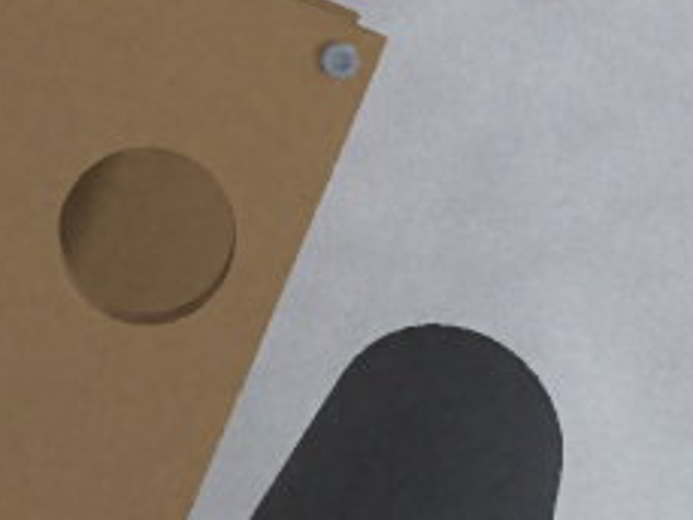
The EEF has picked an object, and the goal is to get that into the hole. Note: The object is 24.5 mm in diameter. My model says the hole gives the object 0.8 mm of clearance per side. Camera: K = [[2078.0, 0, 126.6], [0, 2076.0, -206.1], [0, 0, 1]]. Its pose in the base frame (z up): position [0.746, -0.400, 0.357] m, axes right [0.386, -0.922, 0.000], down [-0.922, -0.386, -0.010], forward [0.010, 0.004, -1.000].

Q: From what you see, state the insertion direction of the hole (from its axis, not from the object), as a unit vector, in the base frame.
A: [0.00, 0.00, -1.00]

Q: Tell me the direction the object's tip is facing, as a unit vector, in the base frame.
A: [0.09, -0.24, -0.97]

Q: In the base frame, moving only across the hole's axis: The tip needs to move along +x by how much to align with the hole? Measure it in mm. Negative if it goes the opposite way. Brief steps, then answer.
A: Move right ≈ -29.5 mm, along [0.39, -0.92, 0.00]
Move down in the image ≈ -3.1 mm, along [-0.92, -0.39, 0.00]
x: -29.5 × 0.39 + -3.1 × -0.92 = -8.7 mm
Answer: -8.7

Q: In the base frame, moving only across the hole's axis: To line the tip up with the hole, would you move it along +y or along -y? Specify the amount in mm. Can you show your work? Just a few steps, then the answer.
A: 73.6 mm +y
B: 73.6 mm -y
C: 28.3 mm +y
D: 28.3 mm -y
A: Move right ≈ -29.5 mm, along [0.39, -0.92, 0.00]
Move down in the image ≈ -3.1 mm, along [-0.92, -0.39, 0.00]
y: -29.5 × -0.92 + -3.1 × -0.39 = 28.3 mm
Answer: C

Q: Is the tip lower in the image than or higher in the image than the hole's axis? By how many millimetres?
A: Lower, 3.1 mm

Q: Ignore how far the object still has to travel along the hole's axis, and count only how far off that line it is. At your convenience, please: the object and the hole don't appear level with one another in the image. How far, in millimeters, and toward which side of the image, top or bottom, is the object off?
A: Toward the bottom, 3.1 mm

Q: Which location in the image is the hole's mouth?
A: [146, 236]

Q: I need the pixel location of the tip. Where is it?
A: [442, 443]

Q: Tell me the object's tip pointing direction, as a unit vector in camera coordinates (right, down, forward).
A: [0.26, 0.02, 0.97]

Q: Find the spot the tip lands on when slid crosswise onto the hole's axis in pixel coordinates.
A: [155, 413]

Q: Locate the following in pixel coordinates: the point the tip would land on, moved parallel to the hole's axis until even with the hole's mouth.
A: [348, 257]
